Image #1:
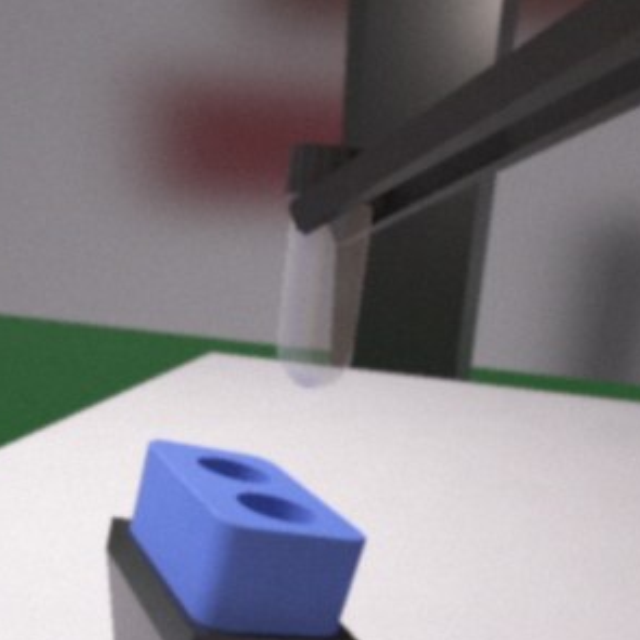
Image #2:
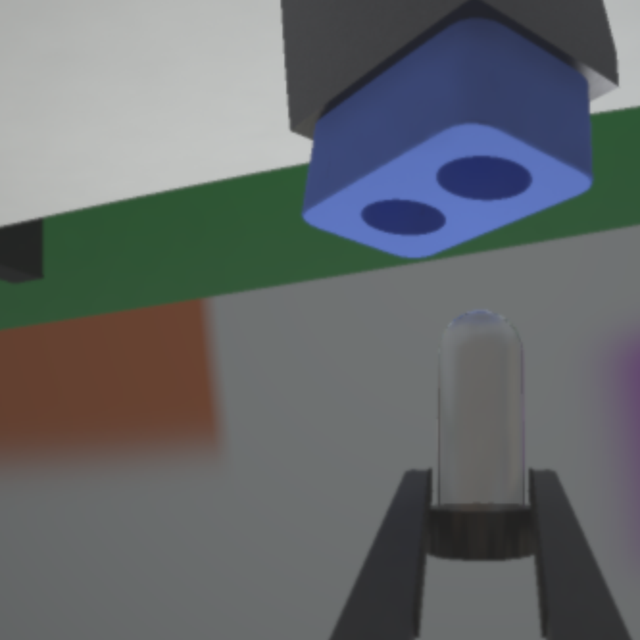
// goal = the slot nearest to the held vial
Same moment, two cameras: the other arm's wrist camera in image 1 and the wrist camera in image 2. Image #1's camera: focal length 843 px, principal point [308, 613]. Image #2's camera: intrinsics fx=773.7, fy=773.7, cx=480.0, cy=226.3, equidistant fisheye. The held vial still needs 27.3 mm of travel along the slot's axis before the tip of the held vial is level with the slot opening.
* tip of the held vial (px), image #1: [309, 387]
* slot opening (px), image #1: [277, 507]
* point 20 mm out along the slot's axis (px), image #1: [301, 421]
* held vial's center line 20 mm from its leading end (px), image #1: [322, 287]
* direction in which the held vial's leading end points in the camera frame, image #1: [-0.13, 0.92, 0.36]
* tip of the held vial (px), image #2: [481, 311]
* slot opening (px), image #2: [484, 179]
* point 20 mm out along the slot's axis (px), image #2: [480, 274]
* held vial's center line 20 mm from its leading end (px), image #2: [481, 420]
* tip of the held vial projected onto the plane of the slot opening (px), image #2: [485, 179]
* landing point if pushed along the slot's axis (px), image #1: [276, 507]
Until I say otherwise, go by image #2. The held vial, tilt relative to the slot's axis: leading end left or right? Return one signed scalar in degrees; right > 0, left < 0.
-2
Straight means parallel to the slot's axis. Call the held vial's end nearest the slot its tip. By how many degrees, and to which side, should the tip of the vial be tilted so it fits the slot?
2° to the right
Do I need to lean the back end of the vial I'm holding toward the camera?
Yes.
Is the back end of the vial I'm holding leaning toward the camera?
No.
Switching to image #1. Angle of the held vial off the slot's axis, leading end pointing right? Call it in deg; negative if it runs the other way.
+8
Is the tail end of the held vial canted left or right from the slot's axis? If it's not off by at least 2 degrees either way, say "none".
left
